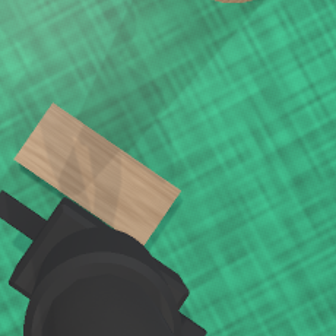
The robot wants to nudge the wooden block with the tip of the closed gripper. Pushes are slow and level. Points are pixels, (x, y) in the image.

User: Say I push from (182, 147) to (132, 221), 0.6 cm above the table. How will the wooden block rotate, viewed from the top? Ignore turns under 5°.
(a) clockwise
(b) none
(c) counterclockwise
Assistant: a
